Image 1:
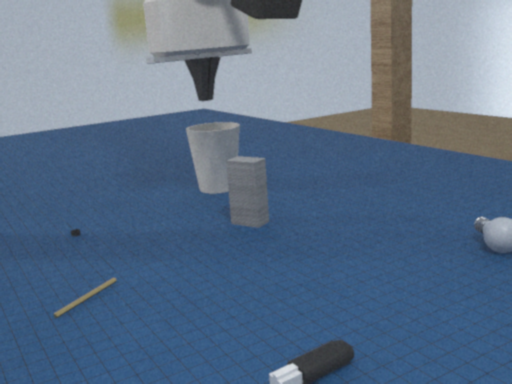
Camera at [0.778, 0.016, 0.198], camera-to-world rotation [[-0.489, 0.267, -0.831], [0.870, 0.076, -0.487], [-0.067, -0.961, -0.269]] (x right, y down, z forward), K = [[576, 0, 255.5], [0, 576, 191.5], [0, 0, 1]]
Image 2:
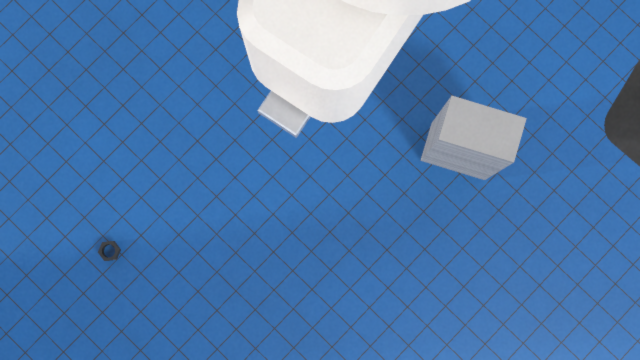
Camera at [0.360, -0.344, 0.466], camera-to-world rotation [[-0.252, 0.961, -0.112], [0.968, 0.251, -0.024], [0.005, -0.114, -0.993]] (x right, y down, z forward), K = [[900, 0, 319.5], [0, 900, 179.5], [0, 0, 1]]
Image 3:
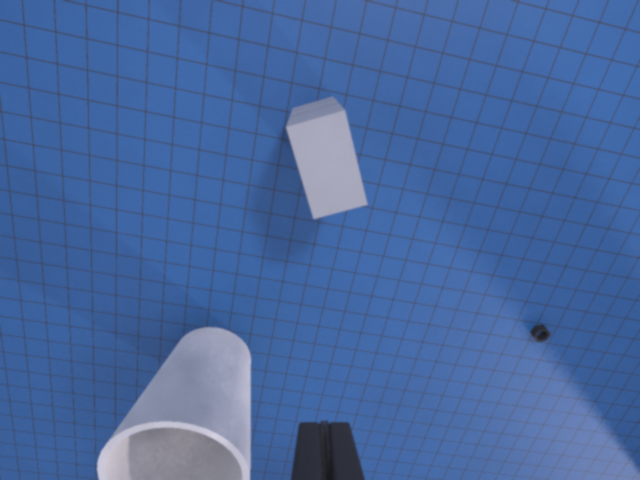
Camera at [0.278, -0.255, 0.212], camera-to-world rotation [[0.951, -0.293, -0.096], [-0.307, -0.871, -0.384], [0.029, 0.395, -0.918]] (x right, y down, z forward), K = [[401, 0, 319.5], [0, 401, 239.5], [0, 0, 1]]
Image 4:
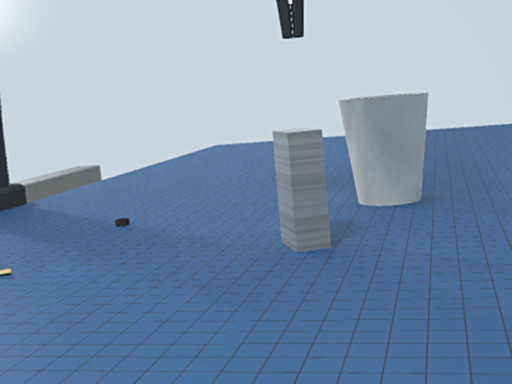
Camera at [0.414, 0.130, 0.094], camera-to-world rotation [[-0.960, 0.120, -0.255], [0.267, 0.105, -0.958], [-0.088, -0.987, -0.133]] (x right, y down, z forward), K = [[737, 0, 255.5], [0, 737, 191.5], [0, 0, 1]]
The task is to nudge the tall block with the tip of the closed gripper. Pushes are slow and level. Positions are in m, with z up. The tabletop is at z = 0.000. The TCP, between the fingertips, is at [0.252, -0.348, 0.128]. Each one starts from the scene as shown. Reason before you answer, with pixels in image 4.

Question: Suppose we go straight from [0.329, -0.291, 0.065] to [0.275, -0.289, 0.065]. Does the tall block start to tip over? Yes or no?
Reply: Center of mass: [300, 187]
Path: [207, 147] to [295, 137]
The push is 0.065 m up, and the edge of the base is 0.010 m past the center of mass.
Tipping takes table friction over about 0.2, and most tables have more.
Answer: Yes

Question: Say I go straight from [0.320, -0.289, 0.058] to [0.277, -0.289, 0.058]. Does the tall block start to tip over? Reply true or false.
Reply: Center of mass: [300, 187]
Path: [224, 158] to [293, 150]
The push is 0.058 m up, and the edge of the base is 0.010 m past the center of mass.
Tipping takes table friction over about 0.2, and most tables have more.
Answer: true

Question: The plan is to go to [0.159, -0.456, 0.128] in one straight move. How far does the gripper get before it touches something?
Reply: Path of the gripper's tip: [293, 38] to [356, 42]
Height above the table: 0.128 m to 0.128 m
Nothing is in the way.
Answer: All the way
